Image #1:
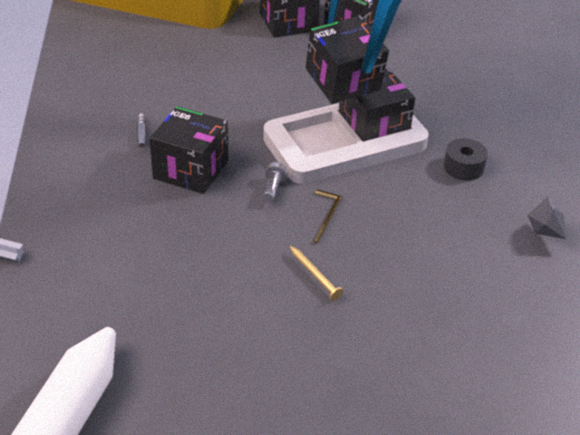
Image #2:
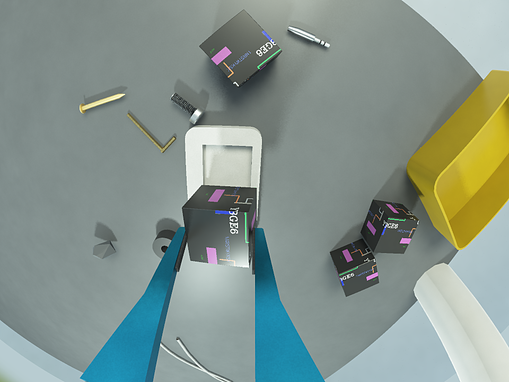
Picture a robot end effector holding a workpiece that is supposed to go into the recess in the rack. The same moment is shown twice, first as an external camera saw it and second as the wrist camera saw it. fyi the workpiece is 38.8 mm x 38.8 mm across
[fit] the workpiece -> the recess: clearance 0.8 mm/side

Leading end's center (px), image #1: (342, 79)
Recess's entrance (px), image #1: (319, 133)
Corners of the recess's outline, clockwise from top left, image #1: (281, 123), (332, 111), (357, 143), (305, 157)
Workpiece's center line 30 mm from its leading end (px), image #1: (348, 46)
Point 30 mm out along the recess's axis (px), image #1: (321, 98)
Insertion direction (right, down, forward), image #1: [-0.03, 0.73, 0.68]
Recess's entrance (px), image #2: (226, 169)
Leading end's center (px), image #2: (229, 211)
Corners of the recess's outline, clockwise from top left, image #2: (202, 144), (252, 146), (250, 192), (203, 190)
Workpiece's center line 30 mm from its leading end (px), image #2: (218, 234)
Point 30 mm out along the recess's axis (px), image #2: (222, 182)
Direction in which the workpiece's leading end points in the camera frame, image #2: [0.14, -0.39, 0.91]
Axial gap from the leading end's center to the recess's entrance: 38 mm
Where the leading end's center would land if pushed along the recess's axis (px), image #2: (233, 190)
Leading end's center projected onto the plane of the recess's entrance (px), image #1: (339, 123)
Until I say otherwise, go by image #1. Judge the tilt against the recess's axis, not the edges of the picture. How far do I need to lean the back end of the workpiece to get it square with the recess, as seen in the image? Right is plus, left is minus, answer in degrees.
-4°
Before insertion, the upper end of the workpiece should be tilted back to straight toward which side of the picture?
Left
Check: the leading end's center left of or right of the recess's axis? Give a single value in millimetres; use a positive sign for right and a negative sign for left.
+14
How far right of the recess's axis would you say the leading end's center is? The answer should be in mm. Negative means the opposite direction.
+14
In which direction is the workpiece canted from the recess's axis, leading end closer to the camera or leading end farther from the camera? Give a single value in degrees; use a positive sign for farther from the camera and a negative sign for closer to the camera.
+7
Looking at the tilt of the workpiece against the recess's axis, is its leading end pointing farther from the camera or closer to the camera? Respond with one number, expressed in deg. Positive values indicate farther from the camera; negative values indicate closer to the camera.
+7
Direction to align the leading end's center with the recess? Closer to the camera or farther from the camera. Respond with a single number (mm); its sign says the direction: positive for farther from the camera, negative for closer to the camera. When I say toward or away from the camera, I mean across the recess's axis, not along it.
-14
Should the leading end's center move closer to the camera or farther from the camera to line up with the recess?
Closer
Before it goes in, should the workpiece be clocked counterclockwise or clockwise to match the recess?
clockwise
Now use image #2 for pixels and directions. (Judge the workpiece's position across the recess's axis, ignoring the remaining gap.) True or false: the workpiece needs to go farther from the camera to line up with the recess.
False
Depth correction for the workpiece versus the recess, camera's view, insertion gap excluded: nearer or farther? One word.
nearer
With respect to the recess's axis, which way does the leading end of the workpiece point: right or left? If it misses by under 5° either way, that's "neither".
Right
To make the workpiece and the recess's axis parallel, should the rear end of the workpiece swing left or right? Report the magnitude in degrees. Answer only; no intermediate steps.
Right, 8°
